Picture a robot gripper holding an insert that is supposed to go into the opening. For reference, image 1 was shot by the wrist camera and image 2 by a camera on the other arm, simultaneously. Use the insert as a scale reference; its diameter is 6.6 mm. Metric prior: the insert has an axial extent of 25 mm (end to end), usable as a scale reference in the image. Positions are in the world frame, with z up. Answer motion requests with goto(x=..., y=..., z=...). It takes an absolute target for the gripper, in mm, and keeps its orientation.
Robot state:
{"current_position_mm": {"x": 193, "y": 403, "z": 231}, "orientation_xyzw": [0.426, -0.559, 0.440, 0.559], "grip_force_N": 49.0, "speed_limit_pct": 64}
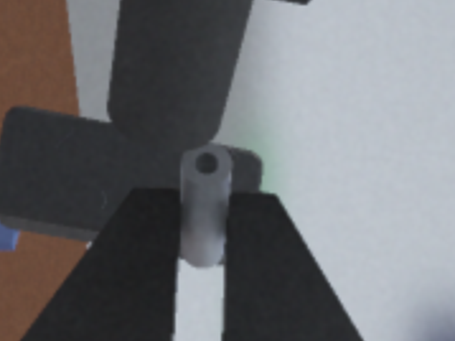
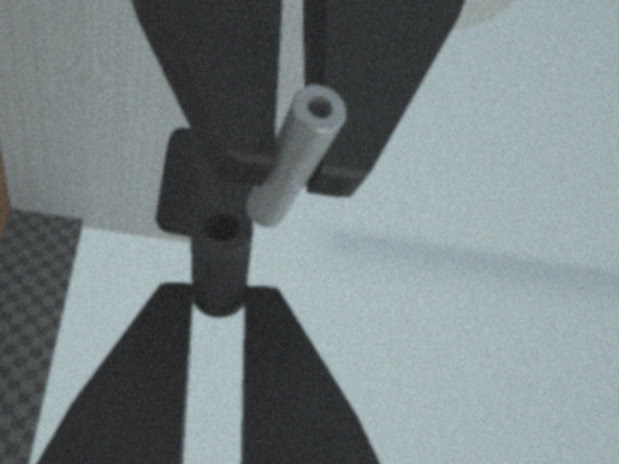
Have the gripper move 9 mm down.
goto(x=193, y=403, z=222)
